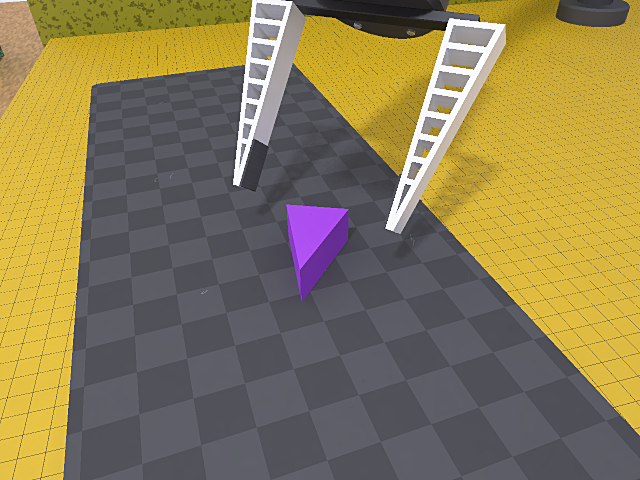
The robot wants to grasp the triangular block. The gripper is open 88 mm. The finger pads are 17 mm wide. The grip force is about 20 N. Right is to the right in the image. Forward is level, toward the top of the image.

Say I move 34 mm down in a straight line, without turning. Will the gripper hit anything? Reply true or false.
true
